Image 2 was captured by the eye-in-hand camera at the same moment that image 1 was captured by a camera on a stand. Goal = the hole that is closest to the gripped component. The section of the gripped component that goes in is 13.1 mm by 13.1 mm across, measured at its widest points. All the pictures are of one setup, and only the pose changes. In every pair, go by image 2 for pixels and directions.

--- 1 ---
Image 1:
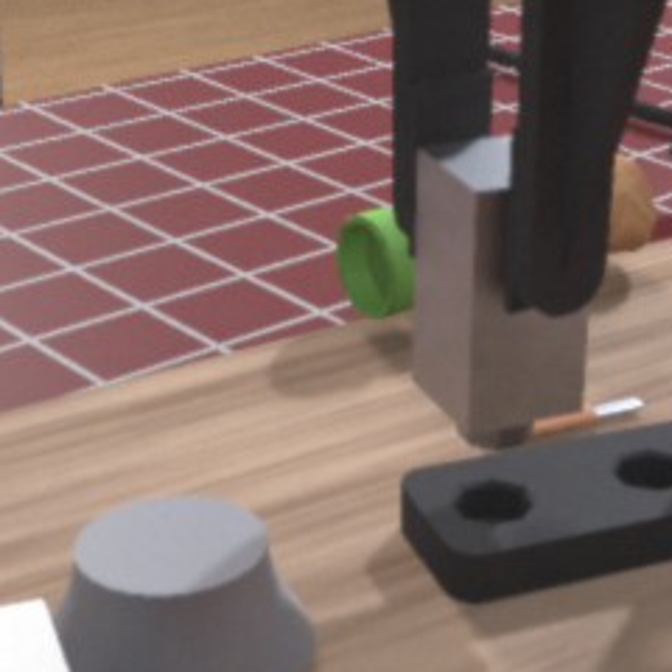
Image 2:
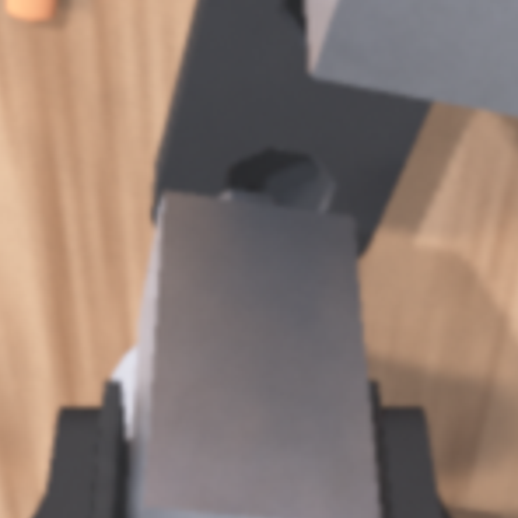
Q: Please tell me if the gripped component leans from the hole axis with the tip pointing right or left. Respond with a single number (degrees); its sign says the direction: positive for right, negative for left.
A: 0
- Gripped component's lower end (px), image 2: (242, 226)
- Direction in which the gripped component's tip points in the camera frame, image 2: [0.00, -0.72, 0.69]

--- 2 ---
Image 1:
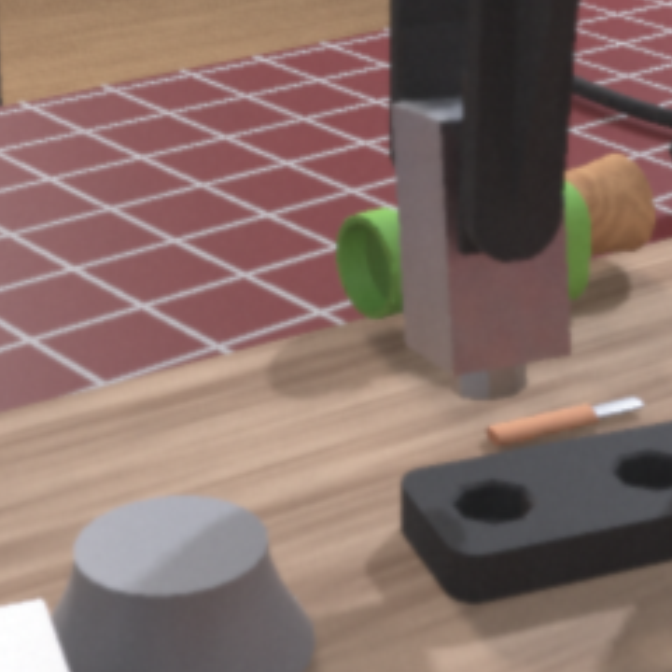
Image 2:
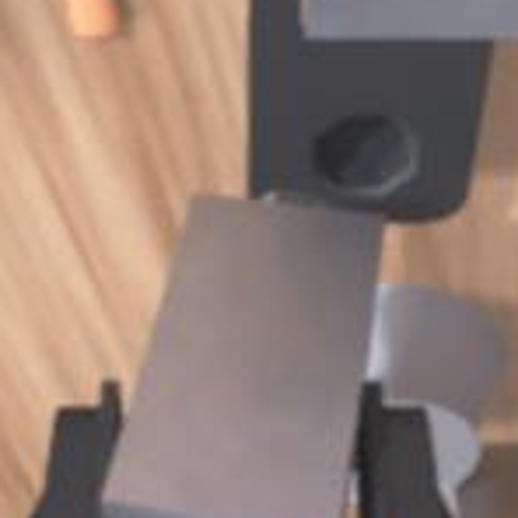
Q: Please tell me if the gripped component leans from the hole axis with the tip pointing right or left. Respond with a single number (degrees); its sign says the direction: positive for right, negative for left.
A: 10
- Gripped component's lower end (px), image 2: (295, 226)
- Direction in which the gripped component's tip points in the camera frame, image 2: [0.18, -0.72, 0.67]

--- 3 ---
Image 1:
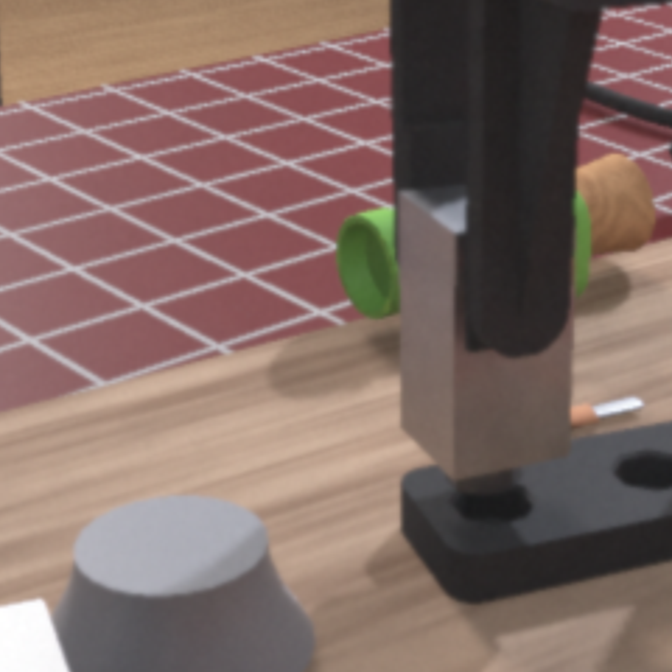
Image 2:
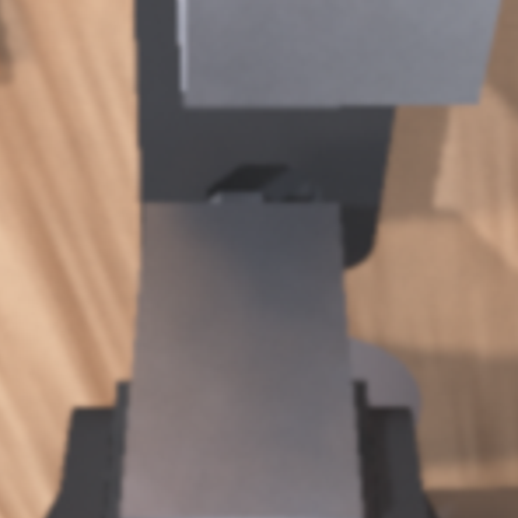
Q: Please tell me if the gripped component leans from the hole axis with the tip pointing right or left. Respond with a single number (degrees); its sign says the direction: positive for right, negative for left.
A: 3
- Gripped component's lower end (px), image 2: (241, 226)
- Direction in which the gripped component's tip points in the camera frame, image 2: [0.00, -0.72, 0.69]

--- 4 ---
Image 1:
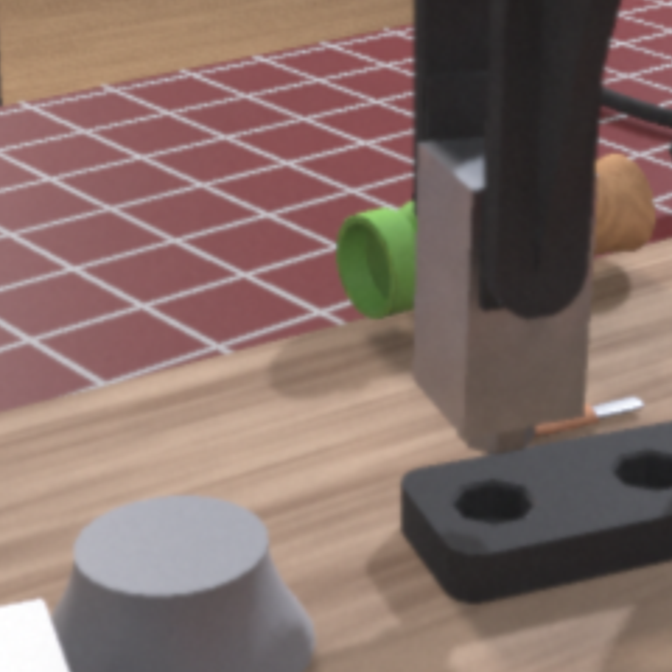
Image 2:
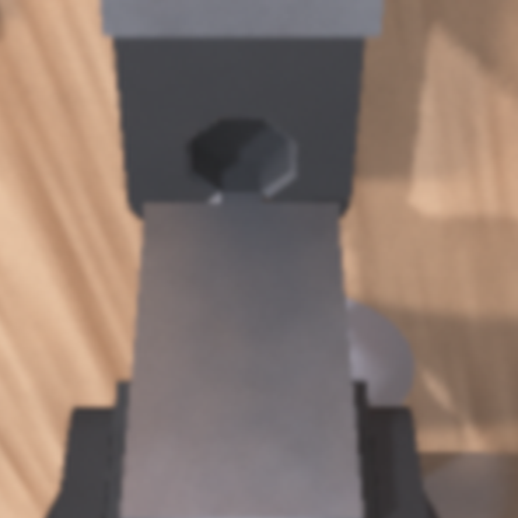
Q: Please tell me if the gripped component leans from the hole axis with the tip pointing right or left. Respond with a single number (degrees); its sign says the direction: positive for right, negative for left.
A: 0
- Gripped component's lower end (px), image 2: (241, 226)
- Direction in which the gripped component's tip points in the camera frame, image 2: [0.00, -0.72, 0.69]

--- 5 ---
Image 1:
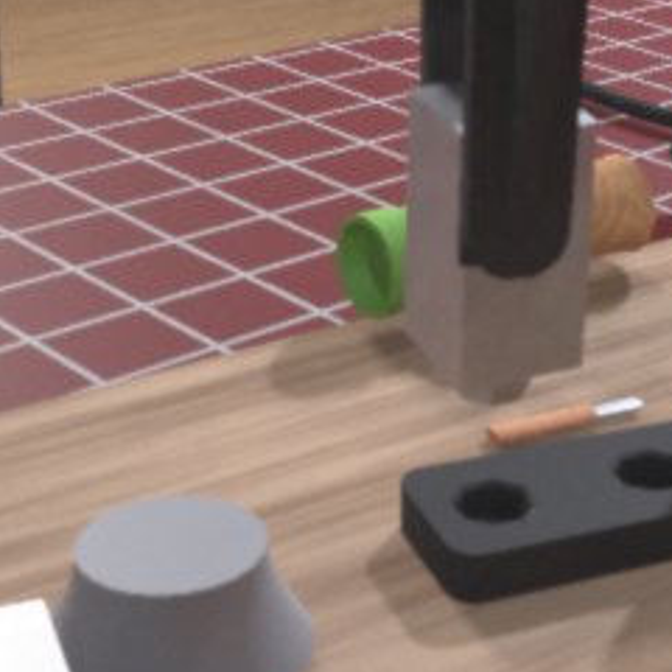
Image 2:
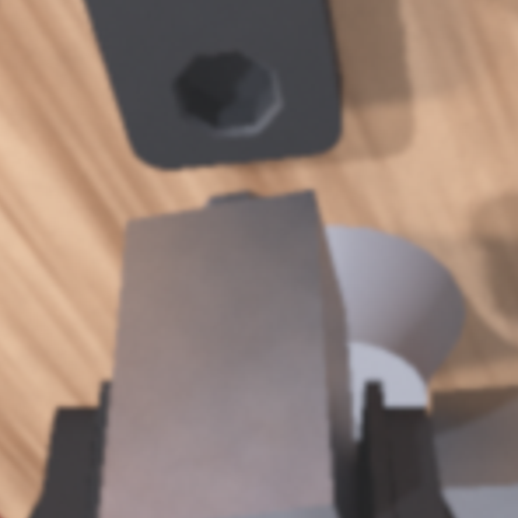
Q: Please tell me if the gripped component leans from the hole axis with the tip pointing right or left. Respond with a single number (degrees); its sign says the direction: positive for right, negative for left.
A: -4
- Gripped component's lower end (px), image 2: (240, 226)
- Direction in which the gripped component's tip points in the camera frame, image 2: [0.00, -0.72, 0.69]

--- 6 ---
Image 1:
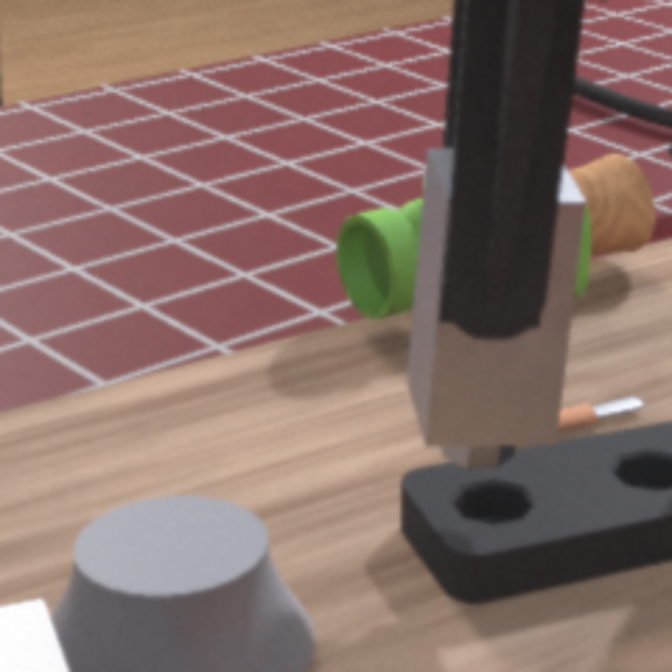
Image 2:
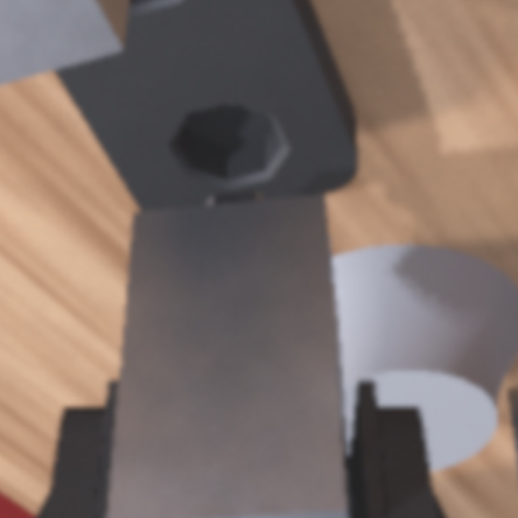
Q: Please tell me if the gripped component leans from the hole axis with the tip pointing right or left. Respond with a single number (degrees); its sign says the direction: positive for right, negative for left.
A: -1
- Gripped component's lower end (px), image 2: (240, 226)
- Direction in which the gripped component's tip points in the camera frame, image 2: [0.00, -0.72, 0.69]
